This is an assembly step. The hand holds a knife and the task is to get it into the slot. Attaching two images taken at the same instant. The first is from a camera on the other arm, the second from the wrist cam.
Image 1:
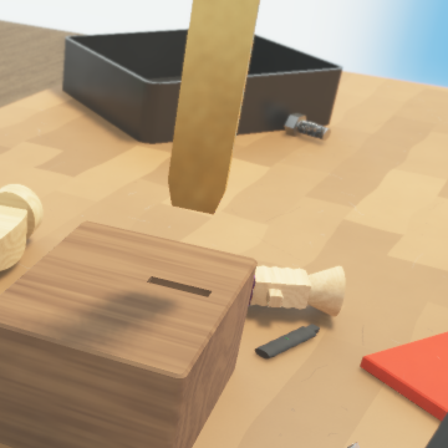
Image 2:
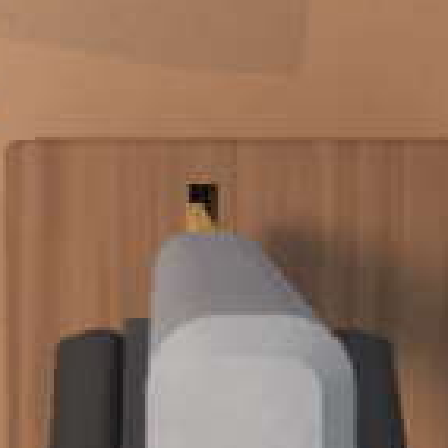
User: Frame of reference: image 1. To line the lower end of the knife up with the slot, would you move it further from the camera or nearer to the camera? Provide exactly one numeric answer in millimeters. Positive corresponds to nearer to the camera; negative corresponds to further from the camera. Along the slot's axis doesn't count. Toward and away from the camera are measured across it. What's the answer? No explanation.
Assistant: 2
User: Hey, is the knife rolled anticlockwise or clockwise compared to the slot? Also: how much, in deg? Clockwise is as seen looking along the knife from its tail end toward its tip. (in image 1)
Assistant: 0.0 deg
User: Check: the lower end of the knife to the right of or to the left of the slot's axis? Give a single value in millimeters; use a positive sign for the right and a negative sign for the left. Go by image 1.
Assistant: 0
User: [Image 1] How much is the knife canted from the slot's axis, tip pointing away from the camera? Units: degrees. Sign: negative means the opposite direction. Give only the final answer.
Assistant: 0.0
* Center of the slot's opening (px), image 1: x=179, y=286
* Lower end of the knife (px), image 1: x=192, y=209
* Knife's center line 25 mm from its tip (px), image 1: x=205, y=127
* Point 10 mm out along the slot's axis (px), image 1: x=183, y=257
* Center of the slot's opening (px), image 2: x=203, y=244
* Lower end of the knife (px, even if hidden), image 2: x=193, y=258
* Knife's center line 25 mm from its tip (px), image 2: x=197, y=276
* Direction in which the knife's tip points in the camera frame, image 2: [0.00, -0.10, 1.00]
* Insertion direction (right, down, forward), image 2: [0.00, -0.10, 1.00]
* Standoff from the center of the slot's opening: 25 mm
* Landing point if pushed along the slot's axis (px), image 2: x=189, y=245
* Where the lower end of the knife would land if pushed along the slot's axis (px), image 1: x=181, y=283
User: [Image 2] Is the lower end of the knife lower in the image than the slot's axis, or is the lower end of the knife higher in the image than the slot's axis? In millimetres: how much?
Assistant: 0 mm
